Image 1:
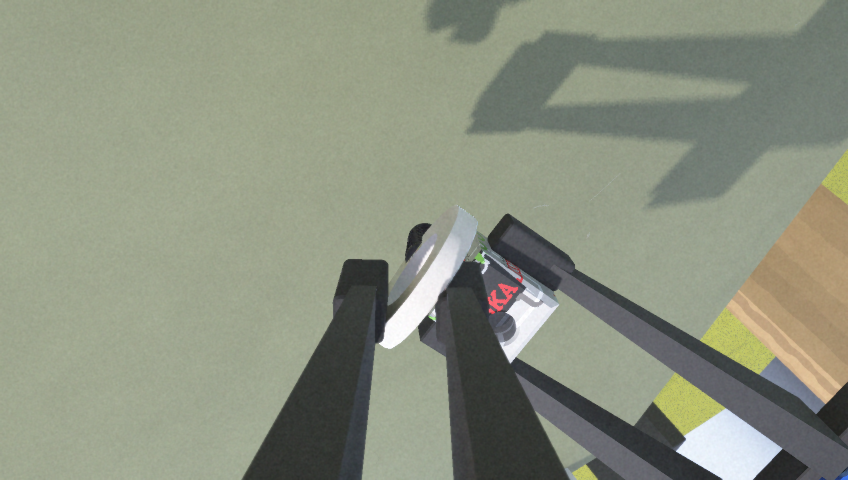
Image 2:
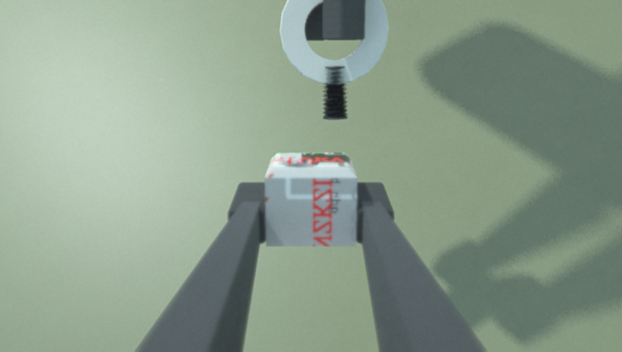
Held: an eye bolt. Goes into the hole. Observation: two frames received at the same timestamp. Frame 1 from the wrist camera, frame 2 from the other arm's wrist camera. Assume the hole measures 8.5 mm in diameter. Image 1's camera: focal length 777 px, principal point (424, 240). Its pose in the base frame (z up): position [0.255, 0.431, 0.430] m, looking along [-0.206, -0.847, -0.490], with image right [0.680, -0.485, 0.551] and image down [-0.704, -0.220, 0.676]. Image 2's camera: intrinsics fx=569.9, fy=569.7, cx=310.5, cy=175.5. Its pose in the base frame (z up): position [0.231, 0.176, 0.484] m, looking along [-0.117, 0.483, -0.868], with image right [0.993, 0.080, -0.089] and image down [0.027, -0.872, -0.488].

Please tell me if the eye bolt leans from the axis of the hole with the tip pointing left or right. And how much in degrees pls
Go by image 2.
1.4° right

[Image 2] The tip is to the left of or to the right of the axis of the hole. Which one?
right

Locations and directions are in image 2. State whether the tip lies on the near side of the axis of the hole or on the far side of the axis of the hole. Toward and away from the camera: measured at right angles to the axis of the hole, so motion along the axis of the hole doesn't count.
far side

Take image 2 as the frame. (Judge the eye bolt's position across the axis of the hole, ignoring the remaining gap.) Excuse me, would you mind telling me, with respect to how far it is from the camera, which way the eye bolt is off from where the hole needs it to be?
Too far from the camera
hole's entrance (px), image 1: (500, 328)
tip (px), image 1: (424, 238)
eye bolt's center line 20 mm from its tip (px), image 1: (422, 265)
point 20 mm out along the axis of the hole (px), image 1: (509, 363)
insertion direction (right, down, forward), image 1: [-0.01, -0.29, 0.96]
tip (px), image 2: (335, 118)
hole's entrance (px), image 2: (301, 163)
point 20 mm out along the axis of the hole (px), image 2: (300, 84)
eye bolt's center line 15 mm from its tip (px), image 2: (334, 68)
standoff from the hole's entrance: 7.6 mm
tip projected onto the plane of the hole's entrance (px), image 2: (335, 143)
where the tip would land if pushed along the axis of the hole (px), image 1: (424, 229)
